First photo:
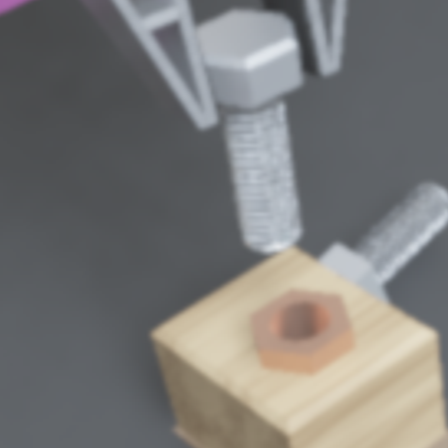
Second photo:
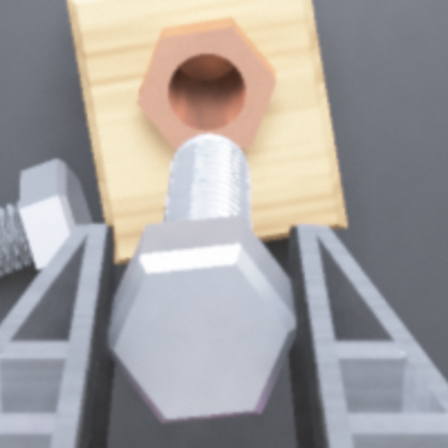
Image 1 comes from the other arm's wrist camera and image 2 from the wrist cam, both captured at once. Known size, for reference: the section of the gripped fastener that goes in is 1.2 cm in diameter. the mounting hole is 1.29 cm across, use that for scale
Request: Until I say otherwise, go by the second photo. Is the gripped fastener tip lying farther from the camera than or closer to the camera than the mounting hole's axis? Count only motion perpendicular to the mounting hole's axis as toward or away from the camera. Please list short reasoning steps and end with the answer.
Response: The second photo: tip at [210, 172], mounting hole at [206, 92]
The first photo: tip at [271, 235], mounting hole at [300, 321]
Let g be the gap along the axis, d the offset away from the second photo's camera, and s the offset to the right in the second photo
s ≈ 0.3 mm
In the second photo it looks 11.3 mm out along the axis: 0.33 g + 0.94 d = 11.3
In the first photo it looks 18.0 mm out along the axis: 0.78 g + 0.57 d - 0.26 s = 18.0
Solving: g = 19.4 mm, d = 5.2 mm
So: farther
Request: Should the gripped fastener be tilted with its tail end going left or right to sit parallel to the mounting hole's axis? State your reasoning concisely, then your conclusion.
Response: Tip at [210, 172]
30 mm back along its center line: [204, 277]
If it were straight, that would be at [212, 278]
The difference has a component of 8.0 px left
At about 8.4 px/mm, that's 8.0 / 8.4 = 1.0 mm
Its tail end leans asin(1.0 / 30) = 2° that way, so its tip points right
So: right
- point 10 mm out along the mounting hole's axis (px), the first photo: [293, 283]
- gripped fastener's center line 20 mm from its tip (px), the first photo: [258, 148]
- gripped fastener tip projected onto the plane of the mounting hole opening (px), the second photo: [209, 123]
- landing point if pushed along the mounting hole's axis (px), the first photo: [286, 309]
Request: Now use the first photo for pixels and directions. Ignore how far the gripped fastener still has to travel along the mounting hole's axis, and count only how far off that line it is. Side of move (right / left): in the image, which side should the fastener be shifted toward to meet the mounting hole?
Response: Right
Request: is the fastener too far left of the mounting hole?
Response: yes
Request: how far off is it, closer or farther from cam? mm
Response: farther, 4.6 mm
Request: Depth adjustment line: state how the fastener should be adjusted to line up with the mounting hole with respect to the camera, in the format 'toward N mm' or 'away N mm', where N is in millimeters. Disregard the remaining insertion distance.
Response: toward 4.6 mm
